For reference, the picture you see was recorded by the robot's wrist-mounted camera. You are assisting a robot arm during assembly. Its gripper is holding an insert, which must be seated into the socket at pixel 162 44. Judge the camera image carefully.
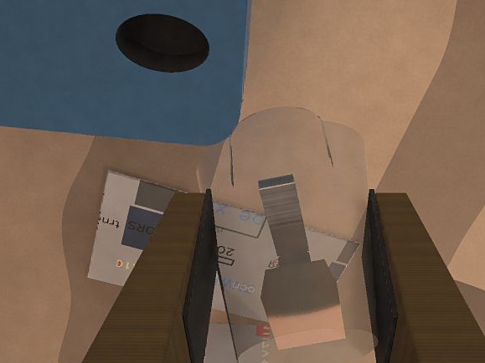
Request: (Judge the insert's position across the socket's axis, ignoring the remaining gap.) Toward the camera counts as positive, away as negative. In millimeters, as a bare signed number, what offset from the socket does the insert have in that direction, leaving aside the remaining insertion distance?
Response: -3
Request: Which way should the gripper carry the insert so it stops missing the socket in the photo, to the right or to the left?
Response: It should carry it to the left.
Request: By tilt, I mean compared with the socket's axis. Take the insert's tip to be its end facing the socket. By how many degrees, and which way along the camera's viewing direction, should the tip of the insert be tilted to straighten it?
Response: 5° away from the camera
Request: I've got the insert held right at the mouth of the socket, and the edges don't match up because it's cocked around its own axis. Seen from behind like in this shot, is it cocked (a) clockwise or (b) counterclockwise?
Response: b
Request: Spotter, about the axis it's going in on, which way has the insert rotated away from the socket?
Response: Counterclockwise
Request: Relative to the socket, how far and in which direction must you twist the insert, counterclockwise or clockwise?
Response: Twist it 16° clockwise.
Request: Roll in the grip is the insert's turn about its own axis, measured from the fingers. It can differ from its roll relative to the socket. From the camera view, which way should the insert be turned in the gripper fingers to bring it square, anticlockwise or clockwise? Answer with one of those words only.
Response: clockwise
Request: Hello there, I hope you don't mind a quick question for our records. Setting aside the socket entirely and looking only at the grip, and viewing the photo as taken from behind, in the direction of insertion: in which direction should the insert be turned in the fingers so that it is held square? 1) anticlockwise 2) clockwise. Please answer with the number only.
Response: 2
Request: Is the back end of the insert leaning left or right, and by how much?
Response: Right, 8°
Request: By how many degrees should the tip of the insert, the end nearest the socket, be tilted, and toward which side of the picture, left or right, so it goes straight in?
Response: 8° to the right
